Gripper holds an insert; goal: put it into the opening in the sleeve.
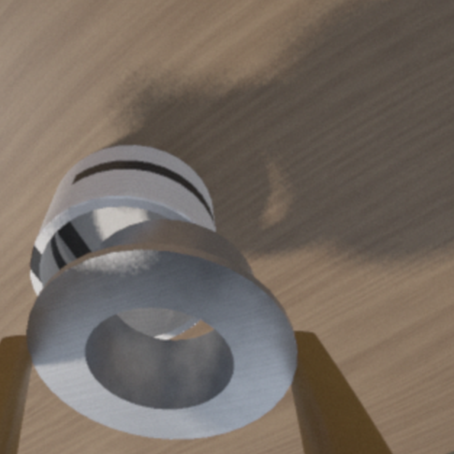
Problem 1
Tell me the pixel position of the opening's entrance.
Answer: (124, 281)

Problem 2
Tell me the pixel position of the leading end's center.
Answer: (169, 294)

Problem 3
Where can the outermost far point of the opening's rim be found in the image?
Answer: (123, 339)

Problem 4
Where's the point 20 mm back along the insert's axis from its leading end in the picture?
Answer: (159, 359)

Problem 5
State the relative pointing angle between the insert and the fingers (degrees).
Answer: 7.6°

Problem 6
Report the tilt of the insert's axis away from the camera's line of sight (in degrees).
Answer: 39.9°

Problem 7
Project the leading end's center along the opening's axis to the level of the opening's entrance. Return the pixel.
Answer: (169, 282)

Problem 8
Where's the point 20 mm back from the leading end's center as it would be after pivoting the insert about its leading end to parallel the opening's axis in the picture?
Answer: (168, 361)

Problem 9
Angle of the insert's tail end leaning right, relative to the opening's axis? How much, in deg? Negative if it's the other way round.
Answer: -5.4
